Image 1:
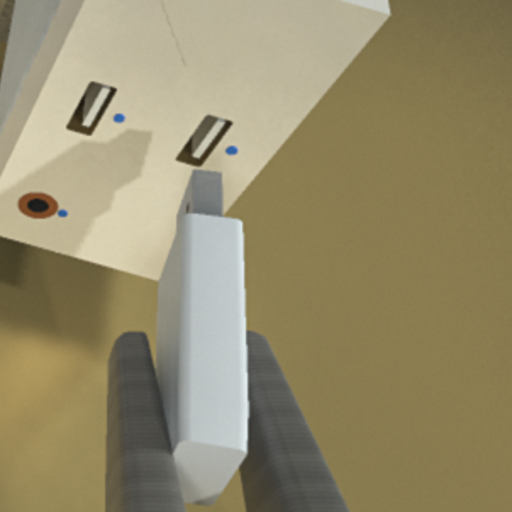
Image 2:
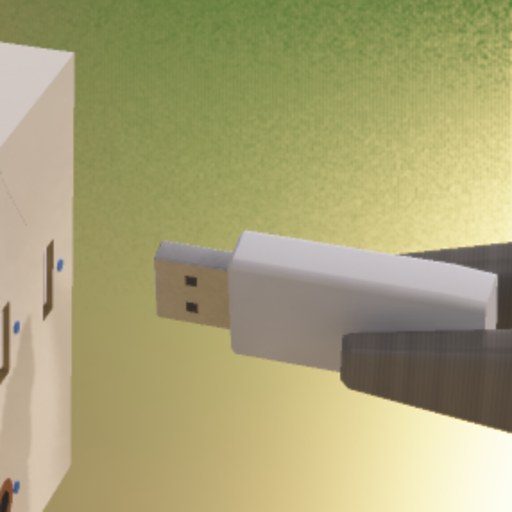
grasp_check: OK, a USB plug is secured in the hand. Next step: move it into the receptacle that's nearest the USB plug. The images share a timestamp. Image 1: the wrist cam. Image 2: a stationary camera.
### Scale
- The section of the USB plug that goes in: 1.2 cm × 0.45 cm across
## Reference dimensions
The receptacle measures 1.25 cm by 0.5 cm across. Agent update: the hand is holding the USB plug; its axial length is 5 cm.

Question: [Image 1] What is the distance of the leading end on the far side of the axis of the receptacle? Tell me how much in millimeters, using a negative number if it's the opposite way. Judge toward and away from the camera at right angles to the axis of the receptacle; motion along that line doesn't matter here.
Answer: -7
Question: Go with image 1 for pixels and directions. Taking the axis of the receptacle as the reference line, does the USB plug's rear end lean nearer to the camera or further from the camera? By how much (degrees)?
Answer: 0°
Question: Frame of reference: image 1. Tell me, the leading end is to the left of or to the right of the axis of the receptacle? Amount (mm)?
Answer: left, 1 mm
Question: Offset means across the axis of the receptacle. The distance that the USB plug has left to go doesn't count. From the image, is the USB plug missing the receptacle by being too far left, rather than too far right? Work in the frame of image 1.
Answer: Yes
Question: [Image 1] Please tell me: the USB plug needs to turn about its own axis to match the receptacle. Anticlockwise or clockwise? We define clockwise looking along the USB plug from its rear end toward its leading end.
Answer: clockwise
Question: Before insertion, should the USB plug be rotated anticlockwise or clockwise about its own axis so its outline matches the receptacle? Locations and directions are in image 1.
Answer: clockwise
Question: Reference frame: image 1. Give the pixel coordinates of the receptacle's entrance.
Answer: (203, 141)
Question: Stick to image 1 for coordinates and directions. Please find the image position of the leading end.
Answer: (198, 194)
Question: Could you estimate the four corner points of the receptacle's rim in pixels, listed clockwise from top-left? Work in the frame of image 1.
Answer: (206, 113), (234, 121), (200, 167), (174, 160)
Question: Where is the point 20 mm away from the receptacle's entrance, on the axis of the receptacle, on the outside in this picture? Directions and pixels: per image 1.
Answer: (203, 226)
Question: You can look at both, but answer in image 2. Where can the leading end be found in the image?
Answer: (159, 278)
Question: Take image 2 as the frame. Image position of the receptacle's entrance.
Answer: (48, 280)
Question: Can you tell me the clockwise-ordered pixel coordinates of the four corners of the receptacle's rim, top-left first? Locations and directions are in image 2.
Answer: (53, 237), (52, 308), (42, 322), (43, 252)
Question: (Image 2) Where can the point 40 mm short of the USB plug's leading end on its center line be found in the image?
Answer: (423, 323)
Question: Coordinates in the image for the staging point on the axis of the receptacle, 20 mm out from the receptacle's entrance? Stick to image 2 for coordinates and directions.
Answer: (172, 301)
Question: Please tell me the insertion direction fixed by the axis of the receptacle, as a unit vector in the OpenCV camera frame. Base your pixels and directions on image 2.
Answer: [-0.91, -0.13, 0.40]
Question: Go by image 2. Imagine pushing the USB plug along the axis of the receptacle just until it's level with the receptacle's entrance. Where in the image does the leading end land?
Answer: (40, 258)
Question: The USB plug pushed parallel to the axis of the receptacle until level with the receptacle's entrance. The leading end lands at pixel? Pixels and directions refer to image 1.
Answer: (198, 114)
